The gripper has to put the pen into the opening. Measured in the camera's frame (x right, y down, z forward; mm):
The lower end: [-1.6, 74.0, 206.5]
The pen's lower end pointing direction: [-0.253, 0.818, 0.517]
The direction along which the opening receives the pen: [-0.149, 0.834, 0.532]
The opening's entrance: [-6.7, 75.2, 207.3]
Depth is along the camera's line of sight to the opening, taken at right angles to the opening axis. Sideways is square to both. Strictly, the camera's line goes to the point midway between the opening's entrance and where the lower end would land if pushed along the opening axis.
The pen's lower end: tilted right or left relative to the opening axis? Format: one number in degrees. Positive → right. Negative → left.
-6
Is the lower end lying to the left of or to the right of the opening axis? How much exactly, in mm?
Right, 4.7 mm
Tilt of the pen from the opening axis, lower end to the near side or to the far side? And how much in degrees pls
Near side, 1°
